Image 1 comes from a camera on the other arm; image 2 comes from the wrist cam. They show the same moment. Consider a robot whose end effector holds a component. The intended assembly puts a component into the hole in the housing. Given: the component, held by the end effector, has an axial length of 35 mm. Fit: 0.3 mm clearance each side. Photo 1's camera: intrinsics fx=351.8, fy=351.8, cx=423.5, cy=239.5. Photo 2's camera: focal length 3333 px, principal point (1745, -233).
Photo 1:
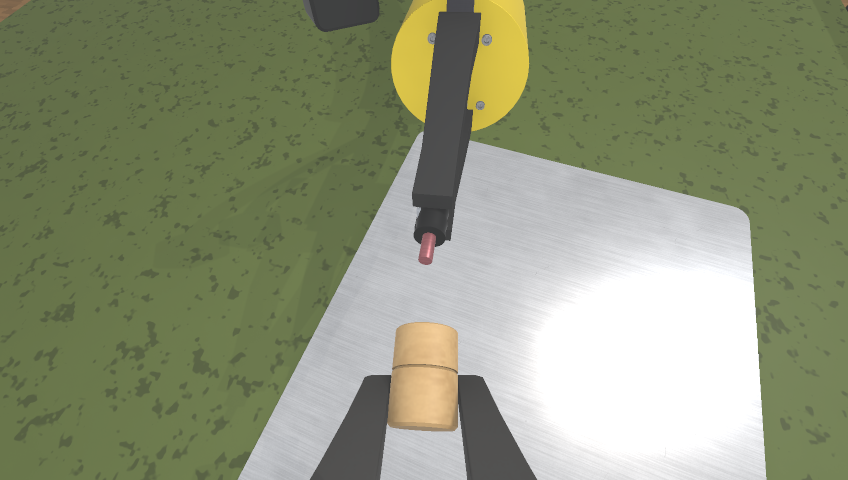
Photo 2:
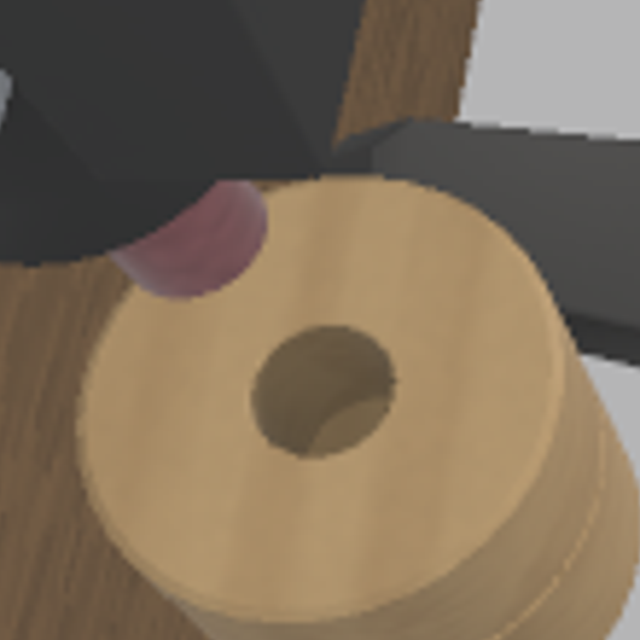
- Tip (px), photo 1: (425, 260)
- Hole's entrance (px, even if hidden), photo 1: (426, 331)
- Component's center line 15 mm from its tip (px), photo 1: (431, 224)
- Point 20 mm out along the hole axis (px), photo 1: (430, 267)
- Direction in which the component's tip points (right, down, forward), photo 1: [-0.14, 0.77, -0.62]
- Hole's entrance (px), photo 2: (322, 389)
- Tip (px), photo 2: (197, 236)
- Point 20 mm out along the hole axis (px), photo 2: (189, 207)
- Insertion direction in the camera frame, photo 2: [-0.16, 0.46, 0.87]
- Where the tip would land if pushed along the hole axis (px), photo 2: (341, 432)
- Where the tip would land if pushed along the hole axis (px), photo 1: (421, 330)

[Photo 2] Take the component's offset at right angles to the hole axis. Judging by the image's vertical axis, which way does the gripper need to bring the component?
Up

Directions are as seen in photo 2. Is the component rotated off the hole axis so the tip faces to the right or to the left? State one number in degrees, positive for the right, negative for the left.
+7

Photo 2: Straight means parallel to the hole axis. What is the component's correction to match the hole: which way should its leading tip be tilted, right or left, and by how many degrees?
Left, 7 degrees

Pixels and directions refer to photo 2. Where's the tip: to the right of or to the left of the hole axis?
Right
